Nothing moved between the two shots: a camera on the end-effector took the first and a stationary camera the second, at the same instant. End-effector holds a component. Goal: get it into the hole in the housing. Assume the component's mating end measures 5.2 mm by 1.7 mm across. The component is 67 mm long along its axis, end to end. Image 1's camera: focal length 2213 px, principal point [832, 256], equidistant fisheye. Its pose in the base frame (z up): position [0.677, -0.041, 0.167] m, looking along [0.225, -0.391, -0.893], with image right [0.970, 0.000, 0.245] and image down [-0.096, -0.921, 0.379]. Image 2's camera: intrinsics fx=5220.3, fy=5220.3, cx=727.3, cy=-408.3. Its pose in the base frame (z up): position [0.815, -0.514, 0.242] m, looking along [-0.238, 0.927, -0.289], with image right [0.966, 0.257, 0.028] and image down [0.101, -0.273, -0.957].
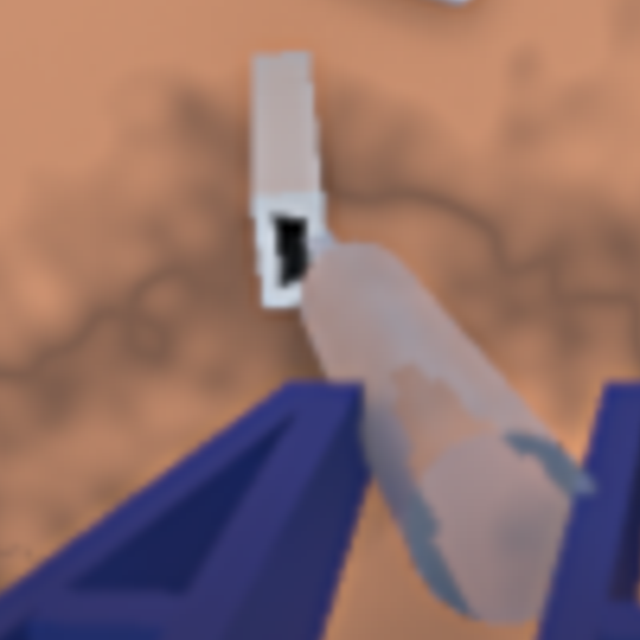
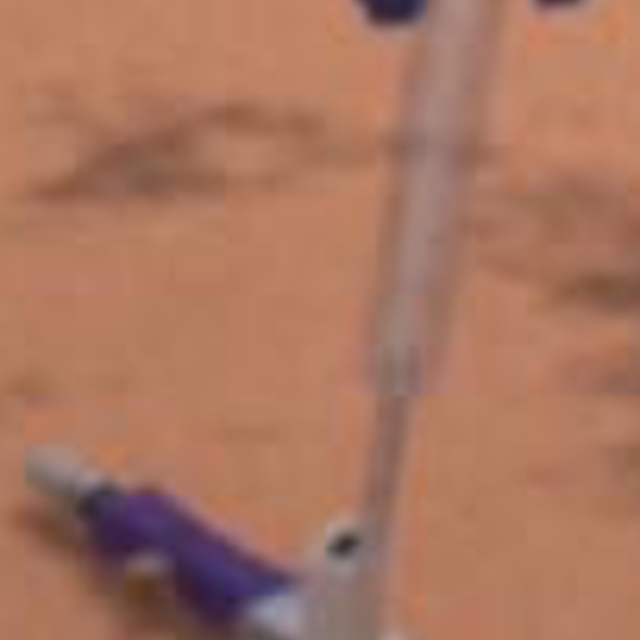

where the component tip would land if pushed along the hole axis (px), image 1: [332, 256]
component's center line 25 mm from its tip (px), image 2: [414, 281]
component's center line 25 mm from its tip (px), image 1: [377, 331]
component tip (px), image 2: [370, 544]
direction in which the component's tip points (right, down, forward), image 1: [-0.33, -0.17, 0.93]
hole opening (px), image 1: [292, 249]
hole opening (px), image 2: [343, 545]
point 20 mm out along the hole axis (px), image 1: [299, 367]

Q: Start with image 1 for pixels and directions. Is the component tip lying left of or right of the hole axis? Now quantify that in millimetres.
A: right, 3 mm
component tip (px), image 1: [332, 261]

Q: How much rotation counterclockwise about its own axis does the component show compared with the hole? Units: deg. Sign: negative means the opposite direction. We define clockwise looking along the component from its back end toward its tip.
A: 25

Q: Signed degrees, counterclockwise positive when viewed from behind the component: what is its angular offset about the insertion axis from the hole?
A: +25
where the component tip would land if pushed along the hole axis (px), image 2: [370, 553]

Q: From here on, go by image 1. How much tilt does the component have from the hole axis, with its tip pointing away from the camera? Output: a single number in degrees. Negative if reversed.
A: 12

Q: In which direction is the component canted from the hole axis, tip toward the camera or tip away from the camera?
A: away

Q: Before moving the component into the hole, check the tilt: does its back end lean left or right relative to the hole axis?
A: right

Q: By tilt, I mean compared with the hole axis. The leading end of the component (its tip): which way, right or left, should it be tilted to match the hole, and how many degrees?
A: Right, 5°
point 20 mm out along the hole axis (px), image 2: [345, 346]
